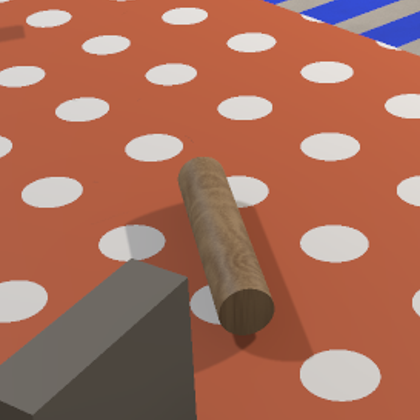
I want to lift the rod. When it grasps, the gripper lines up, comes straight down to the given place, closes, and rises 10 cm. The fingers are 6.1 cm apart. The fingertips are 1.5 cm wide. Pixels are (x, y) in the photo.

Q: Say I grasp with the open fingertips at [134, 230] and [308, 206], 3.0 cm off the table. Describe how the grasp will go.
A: The fingers miss it, and close on air.
